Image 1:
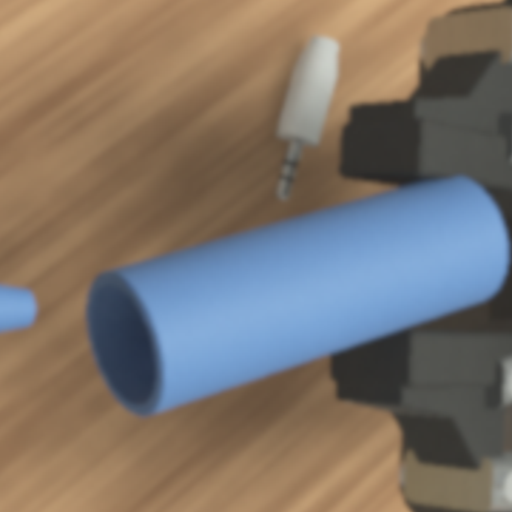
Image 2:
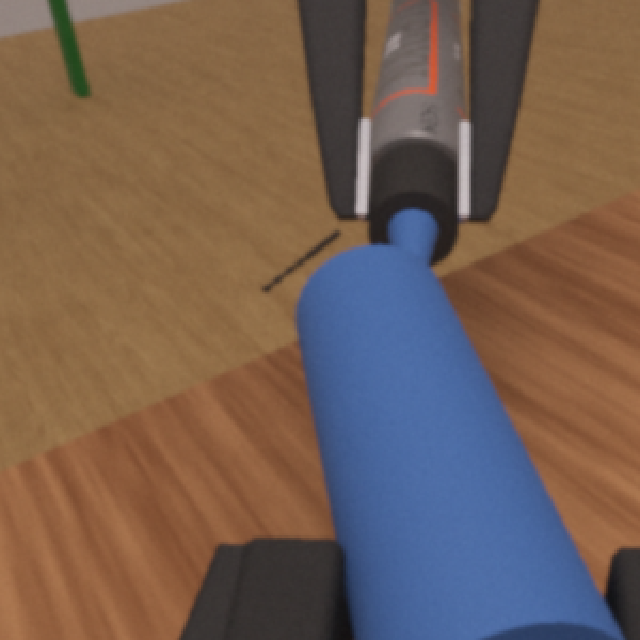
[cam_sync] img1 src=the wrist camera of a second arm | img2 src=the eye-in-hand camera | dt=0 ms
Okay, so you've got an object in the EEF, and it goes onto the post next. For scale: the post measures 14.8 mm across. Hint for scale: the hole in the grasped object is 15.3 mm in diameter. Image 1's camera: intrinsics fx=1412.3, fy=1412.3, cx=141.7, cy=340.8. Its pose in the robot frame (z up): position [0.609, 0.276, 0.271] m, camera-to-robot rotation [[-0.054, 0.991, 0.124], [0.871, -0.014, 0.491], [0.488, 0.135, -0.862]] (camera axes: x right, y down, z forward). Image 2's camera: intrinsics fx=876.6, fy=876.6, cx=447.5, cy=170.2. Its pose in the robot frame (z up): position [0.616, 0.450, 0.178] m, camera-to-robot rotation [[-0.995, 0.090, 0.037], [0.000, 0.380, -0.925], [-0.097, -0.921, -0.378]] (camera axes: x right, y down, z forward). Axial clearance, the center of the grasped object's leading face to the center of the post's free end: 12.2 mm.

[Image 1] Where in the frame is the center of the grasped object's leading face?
(122, 344)
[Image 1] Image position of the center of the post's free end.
(26, 308)
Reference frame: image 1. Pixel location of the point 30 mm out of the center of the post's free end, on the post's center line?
(231, 305)
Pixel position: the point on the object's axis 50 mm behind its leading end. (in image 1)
(433, 247)
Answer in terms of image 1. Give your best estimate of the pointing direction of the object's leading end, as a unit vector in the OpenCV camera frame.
[-0.85, 0.27, -0.46]
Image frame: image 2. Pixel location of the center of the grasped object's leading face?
(370, 311)
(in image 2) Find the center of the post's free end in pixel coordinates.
(410, 269)
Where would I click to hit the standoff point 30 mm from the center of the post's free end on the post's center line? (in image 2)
(402, 424)
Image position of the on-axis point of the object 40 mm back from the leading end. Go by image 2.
(455, 559)
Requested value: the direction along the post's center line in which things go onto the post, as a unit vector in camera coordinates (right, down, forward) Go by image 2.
[-0.01, -0.44, 0.90]
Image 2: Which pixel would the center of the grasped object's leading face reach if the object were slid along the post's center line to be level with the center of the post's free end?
(376, 257)
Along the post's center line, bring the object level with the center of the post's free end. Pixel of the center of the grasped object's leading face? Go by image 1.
(33, 347)
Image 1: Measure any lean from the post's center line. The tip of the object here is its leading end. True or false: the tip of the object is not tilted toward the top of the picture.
True
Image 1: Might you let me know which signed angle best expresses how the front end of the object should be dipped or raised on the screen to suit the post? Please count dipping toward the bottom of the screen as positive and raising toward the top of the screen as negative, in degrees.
-14°
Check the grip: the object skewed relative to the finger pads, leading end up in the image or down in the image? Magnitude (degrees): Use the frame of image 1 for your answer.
down, 17 degrees
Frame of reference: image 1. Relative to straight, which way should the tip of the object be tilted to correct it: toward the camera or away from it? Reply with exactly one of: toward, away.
toward
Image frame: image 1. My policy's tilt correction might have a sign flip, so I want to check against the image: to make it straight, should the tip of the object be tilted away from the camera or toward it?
The tip should be tilted toward the camera.
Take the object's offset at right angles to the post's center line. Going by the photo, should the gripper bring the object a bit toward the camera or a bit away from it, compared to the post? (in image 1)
A bit away from the camera, 1.6 mm.
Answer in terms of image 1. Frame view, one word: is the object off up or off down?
down
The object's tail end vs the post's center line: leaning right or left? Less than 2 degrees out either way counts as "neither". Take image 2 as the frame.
right
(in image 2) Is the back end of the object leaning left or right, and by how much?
Right, 14°
